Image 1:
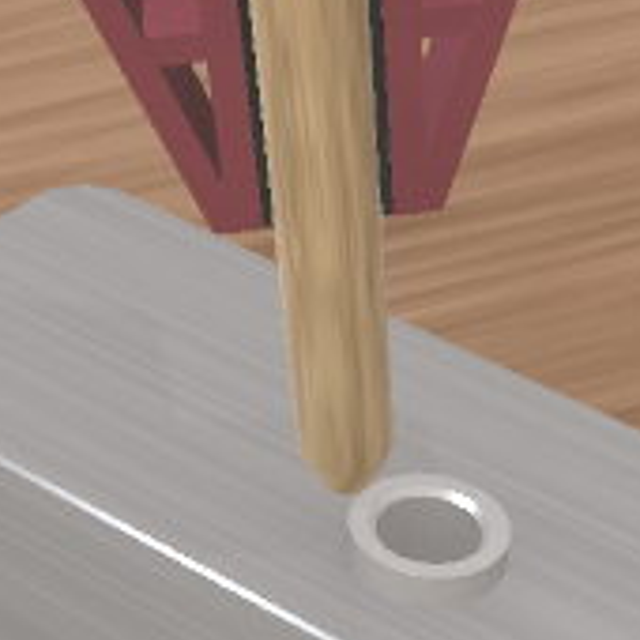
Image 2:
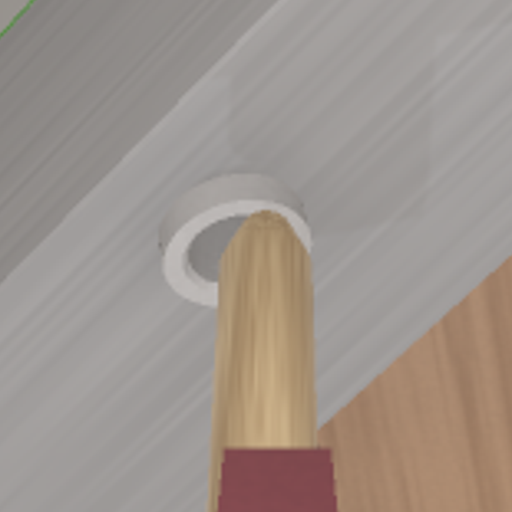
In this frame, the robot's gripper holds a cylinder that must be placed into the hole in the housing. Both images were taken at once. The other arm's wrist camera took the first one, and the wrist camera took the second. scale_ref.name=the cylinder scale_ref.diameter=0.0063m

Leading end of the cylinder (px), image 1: [349, 474]
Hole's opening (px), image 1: [429, 524]
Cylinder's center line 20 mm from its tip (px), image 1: [330, 259]
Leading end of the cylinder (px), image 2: [266, 230]
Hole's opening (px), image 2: [238, 254]
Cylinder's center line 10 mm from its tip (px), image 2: [265, 336]
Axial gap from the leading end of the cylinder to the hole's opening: 3.1 mm
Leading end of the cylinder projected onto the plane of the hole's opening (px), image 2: [258, 197]
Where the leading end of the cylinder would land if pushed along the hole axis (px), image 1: [345, 510]
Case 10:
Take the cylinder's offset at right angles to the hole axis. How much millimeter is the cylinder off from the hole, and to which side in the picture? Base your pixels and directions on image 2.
2.3 mm to the right
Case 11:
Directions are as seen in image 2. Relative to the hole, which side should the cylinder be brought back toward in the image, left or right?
Left
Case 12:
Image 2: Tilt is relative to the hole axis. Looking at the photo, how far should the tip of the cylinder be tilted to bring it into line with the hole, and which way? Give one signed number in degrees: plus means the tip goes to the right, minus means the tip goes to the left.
-10°
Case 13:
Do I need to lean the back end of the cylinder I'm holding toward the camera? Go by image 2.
No.
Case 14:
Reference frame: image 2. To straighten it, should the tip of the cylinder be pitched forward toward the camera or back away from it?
The tip should be pitched forward toward the camera.
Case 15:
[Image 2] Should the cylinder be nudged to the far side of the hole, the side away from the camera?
Yes
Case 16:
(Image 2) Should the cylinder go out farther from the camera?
Yes
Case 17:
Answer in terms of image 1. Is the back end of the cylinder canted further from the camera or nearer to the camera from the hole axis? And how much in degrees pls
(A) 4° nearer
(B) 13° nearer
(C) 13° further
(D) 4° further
B
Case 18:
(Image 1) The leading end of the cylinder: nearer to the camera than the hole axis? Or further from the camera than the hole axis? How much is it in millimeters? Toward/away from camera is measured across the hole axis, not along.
0.4 mm further
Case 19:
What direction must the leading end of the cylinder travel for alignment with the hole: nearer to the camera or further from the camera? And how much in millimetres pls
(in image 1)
0.4 mm nearer
